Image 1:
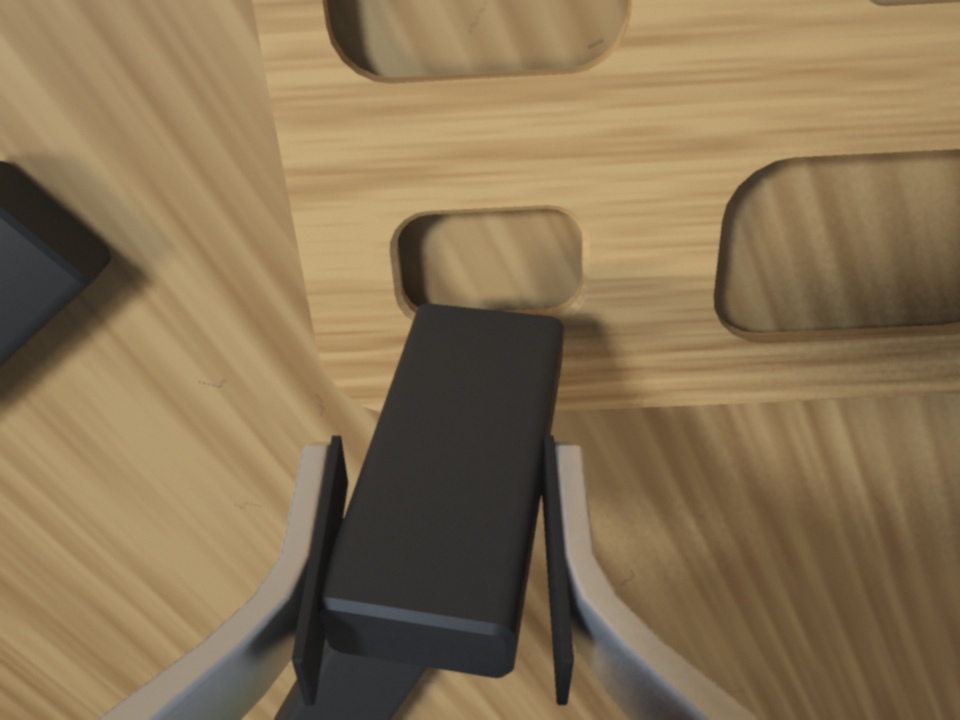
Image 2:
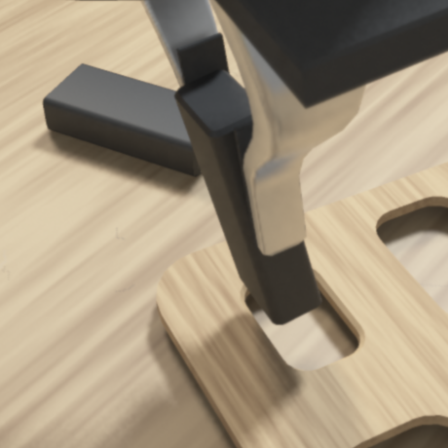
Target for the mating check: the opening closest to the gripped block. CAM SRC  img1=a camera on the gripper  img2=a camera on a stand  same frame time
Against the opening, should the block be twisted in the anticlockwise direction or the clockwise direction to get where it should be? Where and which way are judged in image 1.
anticlockwise
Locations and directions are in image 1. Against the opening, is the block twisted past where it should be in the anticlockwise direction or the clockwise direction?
clockwise
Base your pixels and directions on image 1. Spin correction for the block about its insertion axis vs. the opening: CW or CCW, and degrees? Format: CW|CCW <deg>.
CCW 3.0
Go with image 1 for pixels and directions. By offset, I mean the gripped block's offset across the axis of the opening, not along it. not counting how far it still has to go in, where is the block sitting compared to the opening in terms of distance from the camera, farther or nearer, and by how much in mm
farther, 6 mm
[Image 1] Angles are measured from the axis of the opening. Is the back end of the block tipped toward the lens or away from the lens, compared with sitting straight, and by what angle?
Away from the lens, 11.6°
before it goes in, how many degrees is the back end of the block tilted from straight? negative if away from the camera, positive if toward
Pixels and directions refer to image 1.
-11.6°
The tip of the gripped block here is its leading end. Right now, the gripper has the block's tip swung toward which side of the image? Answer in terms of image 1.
Right
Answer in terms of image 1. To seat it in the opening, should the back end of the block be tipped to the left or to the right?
right
